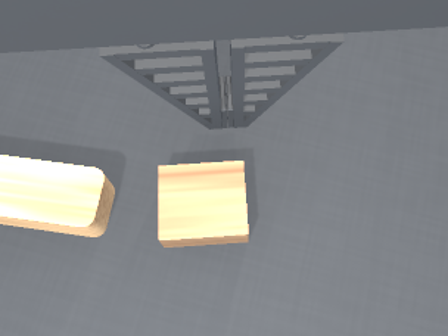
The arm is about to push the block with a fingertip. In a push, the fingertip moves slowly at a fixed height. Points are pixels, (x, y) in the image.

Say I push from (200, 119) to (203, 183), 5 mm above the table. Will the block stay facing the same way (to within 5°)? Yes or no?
Yes
